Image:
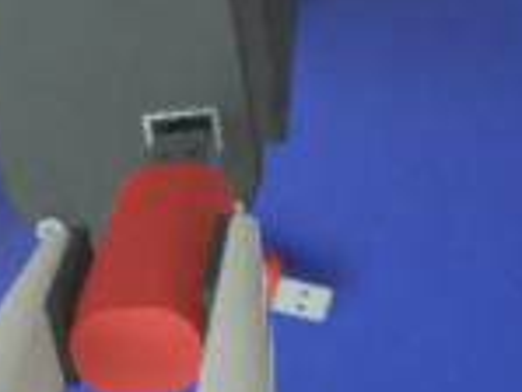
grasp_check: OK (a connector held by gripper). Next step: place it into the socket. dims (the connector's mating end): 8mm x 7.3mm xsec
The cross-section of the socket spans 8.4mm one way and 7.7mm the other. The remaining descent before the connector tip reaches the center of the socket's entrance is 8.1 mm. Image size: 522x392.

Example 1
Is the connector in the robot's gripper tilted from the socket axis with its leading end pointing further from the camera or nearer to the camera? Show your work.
If it were straight, the connector would be seen about 25° from end-on
It's seen about 27° from end-on
Its rear end leans 27 - 25 = 2° further from the camera, so its leading end points nearer to the camera
So: nearer

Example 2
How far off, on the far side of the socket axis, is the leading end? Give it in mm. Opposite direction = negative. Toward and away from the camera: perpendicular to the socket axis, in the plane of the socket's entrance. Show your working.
Leading end at (189, 160), socket at (185, 142)
Gap along the axis ≈ 8.1 mm
Pushed straight in, it lands at (195, 135)
Its miss has a component of 9.7 px nearer to the camera
Scale that way ≈ 6.93 px/mm
Offset = 9.7 / 6.93 = 1.4 mm
So: -1.4

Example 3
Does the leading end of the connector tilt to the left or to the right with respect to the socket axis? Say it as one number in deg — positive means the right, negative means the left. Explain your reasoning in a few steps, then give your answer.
Leading end at (189, 160)
30 mm back along its center line: (157, 280)
If it were straight, that would be at (163, 275)
The difference has a component of 5.5 px to the left
At about 9.34 px/mm, that's 5.5 / 9.34 = 0.6 mm
Its rear end leans asin(0.6 / 30) = 1° that way, so its leading end points to the right
So: 1
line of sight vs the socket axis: 24°
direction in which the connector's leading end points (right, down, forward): [0.00, -0.52, 0.85]
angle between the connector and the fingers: 0°
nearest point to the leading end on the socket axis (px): (179, 168)
